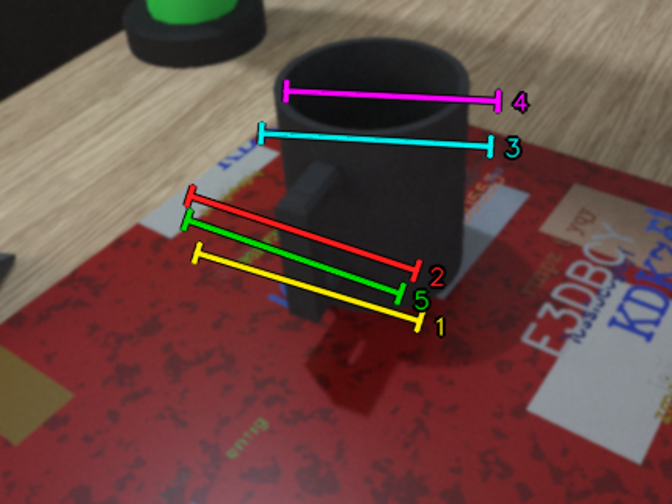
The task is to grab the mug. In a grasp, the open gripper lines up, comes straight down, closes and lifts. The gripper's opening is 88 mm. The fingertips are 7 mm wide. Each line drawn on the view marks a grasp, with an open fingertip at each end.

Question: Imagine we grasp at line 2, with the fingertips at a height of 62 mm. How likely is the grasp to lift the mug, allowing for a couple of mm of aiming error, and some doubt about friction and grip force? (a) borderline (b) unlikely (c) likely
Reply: c
